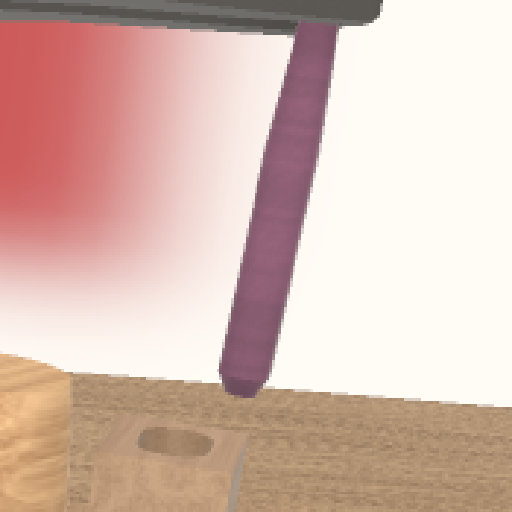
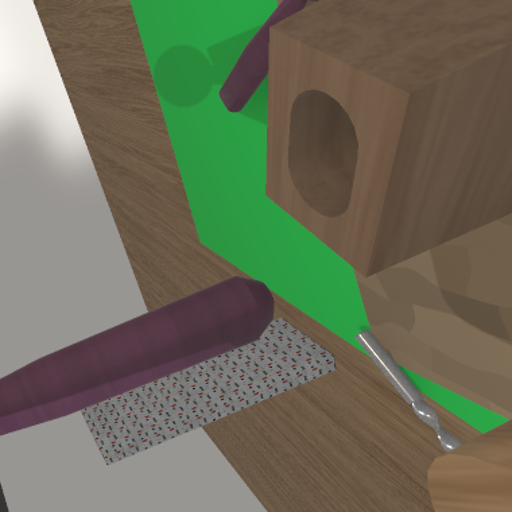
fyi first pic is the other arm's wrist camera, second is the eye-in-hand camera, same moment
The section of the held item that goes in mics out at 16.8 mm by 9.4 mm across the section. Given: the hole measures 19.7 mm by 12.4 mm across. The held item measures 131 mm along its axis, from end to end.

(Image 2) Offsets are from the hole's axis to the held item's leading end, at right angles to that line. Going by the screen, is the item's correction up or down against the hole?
The correction is up on the screen.
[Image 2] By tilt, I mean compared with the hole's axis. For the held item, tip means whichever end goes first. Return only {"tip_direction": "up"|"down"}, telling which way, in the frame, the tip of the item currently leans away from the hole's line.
{"tip_direction": "down"}
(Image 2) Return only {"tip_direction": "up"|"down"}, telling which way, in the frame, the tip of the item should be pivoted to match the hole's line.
{"tip_direction": "up"}
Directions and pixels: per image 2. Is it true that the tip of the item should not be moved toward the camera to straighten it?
Yes
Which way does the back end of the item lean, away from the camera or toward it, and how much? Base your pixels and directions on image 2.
Away from the camera, 1.6 degrees.
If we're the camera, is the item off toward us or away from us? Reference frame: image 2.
away from us
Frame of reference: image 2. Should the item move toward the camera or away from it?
toward
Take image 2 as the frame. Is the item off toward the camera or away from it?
away
